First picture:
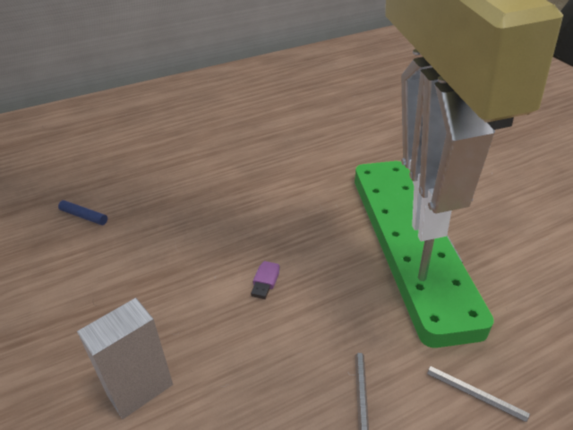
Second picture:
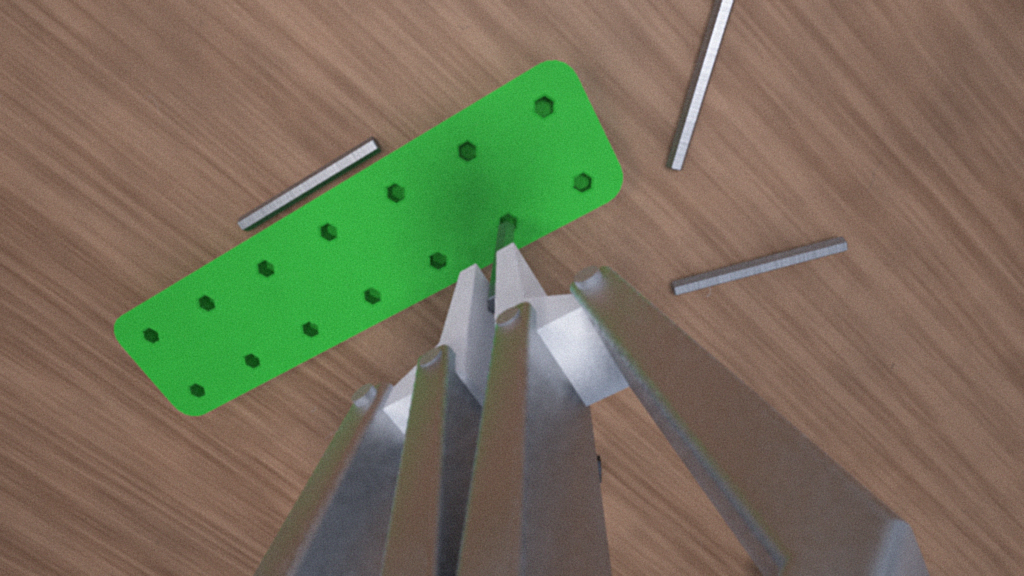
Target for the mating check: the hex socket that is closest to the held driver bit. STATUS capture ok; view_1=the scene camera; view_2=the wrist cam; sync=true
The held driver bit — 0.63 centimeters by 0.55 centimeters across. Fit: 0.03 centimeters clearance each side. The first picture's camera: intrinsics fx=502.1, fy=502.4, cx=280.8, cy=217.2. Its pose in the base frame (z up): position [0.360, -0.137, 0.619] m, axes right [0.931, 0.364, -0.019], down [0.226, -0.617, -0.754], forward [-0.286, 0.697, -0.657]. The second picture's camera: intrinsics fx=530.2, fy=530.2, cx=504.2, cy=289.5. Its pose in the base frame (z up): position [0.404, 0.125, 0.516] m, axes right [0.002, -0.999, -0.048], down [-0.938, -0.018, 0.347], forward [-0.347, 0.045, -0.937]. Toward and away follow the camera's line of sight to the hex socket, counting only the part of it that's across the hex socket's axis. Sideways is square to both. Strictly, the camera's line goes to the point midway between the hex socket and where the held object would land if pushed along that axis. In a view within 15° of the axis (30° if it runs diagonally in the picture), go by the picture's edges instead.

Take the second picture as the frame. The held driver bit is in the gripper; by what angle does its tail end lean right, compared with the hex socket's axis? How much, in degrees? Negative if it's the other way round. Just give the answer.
+1
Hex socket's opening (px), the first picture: (420, 286)
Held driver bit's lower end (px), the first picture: (421, 278)
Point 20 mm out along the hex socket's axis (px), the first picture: (424, 268)
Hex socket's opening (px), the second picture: (507, 223)
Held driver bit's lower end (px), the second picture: (506, 229)
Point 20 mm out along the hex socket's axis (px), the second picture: (505, 237)
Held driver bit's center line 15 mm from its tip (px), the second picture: (505, 242)
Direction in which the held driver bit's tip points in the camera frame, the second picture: [0.03, -0.38, 0.93]
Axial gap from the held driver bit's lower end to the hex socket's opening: 8.6 mm
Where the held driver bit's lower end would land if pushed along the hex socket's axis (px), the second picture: (507, 223)
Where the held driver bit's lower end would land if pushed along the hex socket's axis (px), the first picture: (420, 286)
